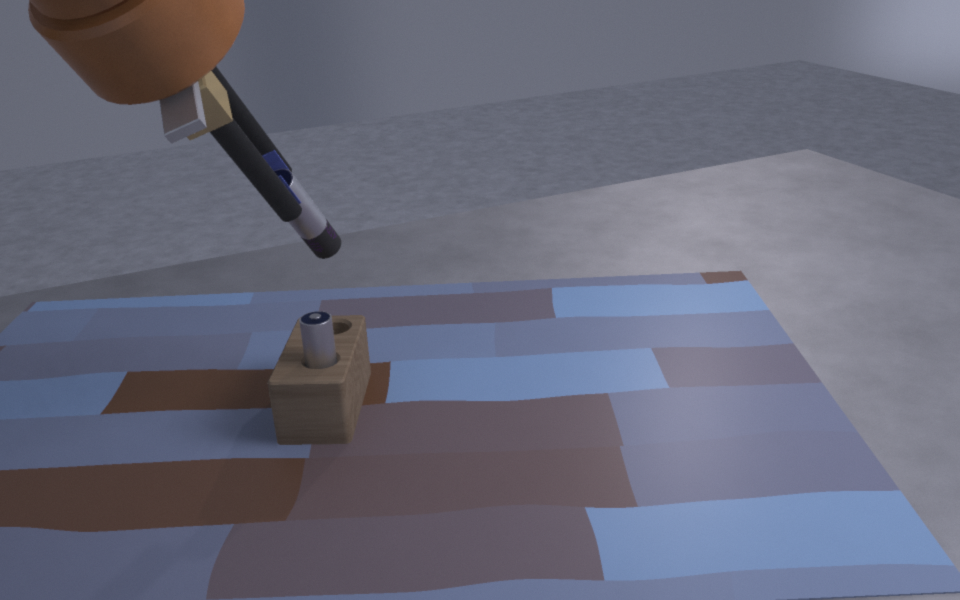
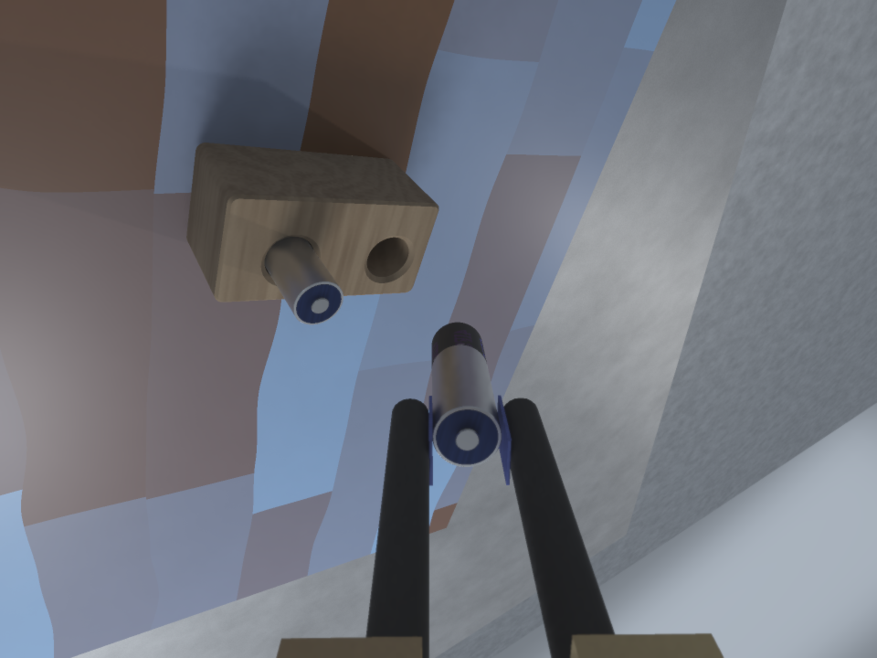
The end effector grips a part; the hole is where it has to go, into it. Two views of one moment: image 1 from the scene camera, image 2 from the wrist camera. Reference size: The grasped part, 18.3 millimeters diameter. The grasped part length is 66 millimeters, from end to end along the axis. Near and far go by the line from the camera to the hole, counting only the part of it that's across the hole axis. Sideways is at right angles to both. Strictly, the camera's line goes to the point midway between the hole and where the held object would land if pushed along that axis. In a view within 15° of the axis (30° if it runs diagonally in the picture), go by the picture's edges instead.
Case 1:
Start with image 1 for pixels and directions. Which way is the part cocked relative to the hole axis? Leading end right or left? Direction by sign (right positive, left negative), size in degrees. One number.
20
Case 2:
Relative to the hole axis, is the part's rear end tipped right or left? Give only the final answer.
Left
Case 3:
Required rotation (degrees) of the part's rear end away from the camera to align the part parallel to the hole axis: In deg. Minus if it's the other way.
31
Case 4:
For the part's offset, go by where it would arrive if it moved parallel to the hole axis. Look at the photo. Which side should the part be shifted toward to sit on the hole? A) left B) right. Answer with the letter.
A
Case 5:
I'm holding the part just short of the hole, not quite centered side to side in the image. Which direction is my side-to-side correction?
Leftward.
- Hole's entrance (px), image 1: [333, 326]
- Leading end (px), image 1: [327, 246]
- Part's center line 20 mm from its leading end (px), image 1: [313, 227]
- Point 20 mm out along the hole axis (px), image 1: [330, 297]
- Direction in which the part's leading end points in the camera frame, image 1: [0.27, 0.49, 0.83]
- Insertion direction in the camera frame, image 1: [0.04, 0.91, 0.42]
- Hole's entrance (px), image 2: [390, 260]
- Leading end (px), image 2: [457, 345]
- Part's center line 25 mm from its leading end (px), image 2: [460, 374]
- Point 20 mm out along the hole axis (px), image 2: [413, 287]
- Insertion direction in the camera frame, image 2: [-0.49, -0.61, 0.62]
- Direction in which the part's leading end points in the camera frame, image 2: [-0.01, -0.35, 0.94]
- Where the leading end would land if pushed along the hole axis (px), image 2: [389, 264]
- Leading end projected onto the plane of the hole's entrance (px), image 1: [337, 326]
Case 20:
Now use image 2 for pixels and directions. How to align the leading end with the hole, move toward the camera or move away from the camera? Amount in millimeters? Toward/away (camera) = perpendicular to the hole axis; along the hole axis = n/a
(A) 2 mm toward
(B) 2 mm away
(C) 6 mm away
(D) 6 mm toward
A
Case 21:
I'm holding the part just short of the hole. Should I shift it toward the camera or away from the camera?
I should shift it toward the camera.
